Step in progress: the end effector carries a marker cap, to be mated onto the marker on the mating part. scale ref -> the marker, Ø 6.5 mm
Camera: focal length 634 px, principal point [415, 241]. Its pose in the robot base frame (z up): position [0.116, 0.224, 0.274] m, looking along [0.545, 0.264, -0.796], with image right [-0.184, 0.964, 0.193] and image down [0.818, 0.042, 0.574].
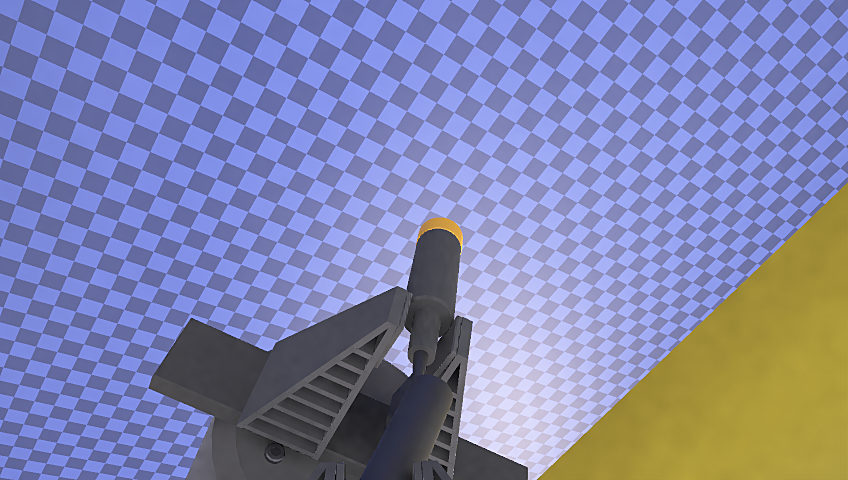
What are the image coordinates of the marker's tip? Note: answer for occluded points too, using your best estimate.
[416, 384]
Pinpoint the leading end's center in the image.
[431, 392]
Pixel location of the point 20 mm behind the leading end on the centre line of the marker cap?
[396, 466]
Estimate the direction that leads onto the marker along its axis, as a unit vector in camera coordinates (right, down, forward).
[0.11, -0.48, 0.87]
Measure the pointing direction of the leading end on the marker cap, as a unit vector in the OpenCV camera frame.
[0.32, -0.43, 0.84]
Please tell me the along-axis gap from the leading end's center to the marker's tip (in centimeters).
0.10 cm
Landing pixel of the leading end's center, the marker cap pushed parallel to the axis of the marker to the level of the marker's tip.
[431, 388]
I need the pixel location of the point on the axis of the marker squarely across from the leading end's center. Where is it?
[415, 387]
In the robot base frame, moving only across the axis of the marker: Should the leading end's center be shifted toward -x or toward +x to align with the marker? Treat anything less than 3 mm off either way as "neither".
neither
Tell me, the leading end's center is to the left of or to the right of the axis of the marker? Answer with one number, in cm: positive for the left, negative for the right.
-0.32
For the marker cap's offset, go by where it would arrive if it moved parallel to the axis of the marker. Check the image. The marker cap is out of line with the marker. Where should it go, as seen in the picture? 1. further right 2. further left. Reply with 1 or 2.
2
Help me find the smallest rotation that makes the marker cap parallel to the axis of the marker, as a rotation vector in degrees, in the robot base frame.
[-12, -1, -1]
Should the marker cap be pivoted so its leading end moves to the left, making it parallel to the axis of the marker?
Yes
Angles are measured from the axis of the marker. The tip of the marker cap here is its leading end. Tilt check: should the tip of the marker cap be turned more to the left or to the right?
left
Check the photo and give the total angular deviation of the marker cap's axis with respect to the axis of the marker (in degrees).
12 deg
